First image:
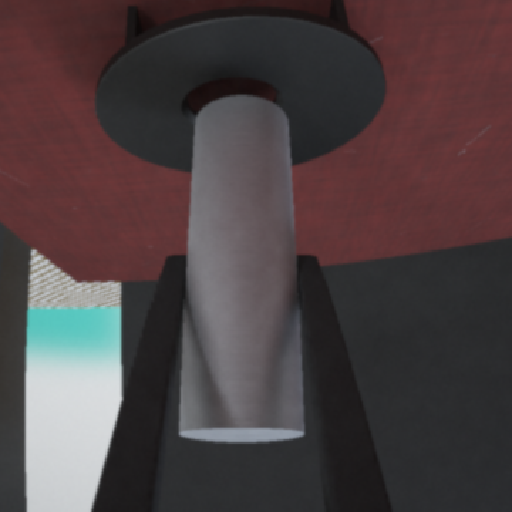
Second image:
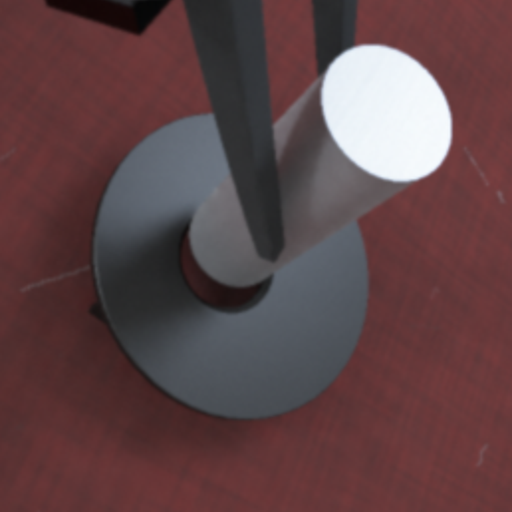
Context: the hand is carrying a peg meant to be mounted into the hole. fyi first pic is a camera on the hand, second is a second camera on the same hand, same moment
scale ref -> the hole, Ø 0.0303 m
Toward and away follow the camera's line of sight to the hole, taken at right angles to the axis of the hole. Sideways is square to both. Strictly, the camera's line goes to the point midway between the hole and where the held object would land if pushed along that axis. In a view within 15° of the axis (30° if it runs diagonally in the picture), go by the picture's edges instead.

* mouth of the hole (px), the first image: (232, 106)
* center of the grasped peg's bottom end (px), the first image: (241, 126)
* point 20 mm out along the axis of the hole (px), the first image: (236, 159)
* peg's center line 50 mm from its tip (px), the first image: (241, 270)
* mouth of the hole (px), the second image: (227, 259)
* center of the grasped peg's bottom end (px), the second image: (236, 238)
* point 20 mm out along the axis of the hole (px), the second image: (258, 244)
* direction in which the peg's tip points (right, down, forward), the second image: [-0.51, 0.26, 0.82]
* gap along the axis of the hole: 10 mm
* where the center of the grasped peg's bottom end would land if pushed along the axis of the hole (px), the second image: (221, 246)
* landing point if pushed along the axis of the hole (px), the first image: (239, 99)
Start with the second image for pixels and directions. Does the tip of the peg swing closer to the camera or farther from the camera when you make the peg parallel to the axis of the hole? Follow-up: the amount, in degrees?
closer, 8 deg
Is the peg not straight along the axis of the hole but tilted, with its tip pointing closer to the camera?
no
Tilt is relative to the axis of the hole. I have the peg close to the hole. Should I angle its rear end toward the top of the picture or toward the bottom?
Bottom
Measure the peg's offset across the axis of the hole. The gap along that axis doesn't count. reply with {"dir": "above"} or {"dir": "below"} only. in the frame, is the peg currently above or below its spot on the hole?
{"dir": "above"}
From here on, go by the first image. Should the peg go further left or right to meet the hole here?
left
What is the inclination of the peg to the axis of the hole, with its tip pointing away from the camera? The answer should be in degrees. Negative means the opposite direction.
+9
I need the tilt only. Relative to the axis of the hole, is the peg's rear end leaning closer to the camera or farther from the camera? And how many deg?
closer, 9 deg
